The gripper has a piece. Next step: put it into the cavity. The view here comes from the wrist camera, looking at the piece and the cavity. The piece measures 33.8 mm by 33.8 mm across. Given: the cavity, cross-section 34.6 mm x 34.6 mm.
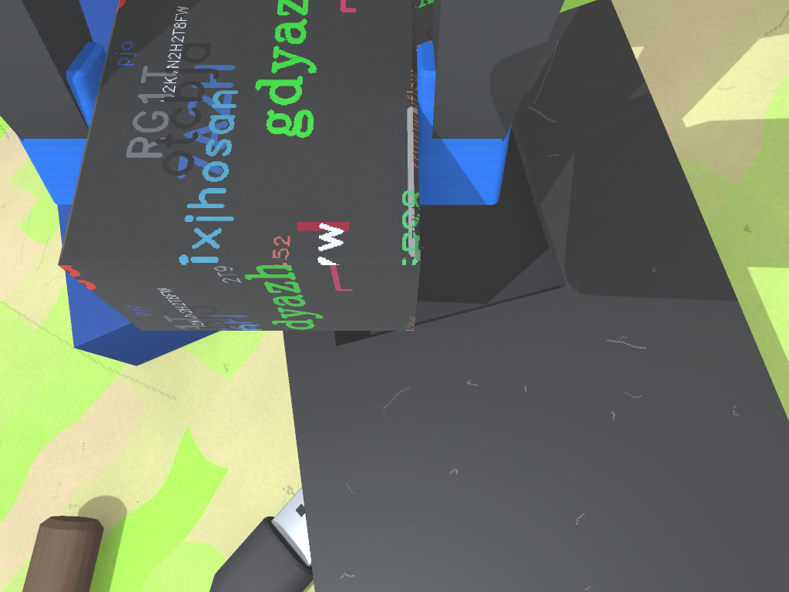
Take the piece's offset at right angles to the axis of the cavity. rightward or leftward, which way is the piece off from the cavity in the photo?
leftward
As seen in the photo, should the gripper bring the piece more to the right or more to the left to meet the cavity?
It should bring it more to the right.
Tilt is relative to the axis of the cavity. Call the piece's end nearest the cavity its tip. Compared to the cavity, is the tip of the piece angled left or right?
Left.
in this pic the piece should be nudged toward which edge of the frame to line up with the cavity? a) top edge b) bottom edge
a
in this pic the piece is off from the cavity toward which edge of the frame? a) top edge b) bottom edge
b
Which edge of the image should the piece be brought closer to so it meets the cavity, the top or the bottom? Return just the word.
top
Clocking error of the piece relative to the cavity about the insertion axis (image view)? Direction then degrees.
CW 10 deg
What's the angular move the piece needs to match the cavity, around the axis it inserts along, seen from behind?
10 degrees counterclockwise
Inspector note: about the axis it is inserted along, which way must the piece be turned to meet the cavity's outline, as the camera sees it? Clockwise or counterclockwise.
counterclockwise
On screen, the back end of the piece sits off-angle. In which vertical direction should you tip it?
Down
